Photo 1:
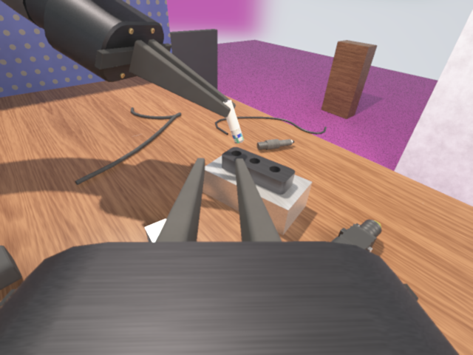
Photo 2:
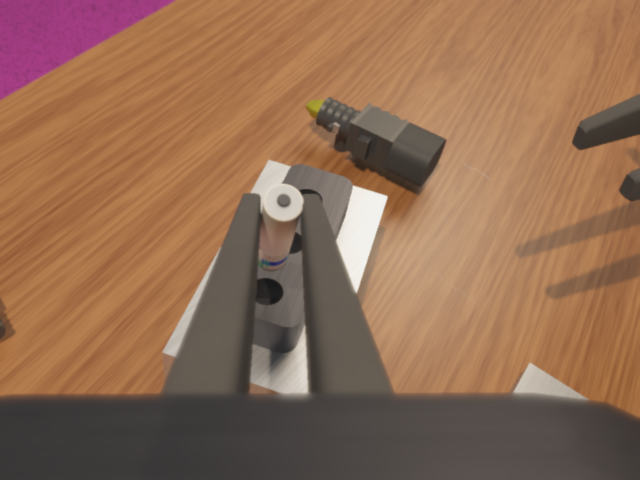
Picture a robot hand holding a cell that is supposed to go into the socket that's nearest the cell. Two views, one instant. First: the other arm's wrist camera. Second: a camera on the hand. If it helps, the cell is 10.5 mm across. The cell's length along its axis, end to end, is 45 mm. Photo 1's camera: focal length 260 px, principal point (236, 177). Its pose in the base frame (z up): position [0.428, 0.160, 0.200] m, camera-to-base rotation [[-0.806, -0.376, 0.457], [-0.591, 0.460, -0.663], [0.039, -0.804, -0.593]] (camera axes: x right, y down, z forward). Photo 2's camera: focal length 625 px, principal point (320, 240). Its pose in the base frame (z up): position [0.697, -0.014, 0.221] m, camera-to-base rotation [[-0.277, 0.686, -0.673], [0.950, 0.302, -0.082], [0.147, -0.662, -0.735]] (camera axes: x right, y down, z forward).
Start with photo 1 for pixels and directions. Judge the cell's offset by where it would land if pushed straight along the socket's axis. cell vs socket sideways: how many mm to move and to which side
2.6 mm, left
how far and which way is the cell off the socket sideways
2.6 mm right
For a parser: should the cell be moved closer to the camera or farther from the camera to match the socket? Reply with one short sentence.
It should be moved farther from the camera.
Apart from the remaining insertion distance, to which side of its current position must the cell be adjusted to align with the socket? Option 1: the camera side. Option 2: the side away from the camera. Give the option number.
2
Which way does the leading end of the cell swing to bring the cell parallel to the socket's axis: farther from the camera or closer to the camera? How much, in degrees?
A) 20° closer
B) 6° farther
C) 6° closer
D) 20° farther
B
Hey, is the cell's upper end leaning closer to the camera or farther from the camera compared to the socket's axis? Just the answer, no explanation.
farther
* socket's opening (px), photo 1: (236, 153)
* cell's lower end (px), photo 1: (239, 141)
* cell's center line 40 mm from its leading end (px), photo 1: (227, 105)
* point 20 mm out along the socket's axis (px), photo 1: (237, 137)
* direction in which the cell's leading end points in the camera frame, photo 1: [0.30, 0.83, 0.47]
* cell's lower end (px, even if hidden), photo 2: (270, 256)
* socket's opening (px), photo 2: (266, 291)
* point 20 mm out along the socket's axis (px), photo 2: (271, 253)
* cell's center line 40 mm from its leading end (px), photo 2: (282, 207)
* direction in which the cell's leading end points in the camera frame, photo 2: [-0.15, 0.35, 0.93]
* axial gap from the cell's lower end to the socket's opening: 15.2 mm
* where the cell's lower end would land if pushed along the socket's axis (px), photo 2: (266, 284)
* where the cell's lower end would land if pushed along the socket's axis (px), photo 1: (238, 153)
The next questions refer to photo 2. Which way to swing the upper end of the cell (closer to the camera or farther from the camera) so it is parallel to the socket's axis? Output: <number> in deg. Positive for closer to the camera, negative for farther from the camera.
-21
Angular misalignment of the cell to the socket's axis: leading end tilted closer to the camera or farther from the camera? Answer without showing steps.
farther
